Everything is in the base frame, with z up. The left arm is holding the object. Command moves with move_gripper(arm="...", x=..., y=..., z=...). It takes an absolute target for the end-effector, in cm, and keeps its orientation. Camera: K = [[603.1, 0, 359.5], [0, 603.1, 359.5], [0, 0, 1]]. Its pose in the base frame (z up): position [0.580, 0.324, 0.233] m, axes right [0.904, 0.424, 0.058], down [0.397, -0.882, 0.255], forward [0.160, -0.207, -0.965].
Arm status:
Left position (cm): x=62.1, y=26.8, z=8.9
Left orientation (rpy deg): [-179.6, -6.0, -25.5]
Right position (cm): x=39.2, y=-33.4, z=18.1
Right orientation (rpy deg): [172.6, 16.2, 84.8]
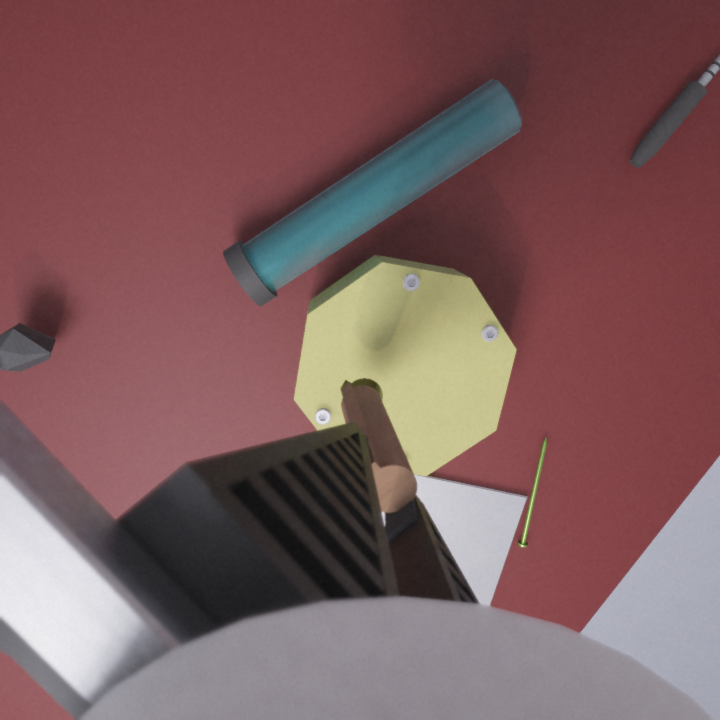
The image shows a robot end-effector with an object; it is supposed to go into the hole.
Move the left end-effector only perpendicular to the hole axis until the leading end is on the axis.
move_gripper(arm="left", x=62.4, y=26.6, z=8.9)
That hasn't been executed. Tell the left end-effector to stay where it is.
move_gripper(arm="left", x=62.1, y=26.8, z=8.9)
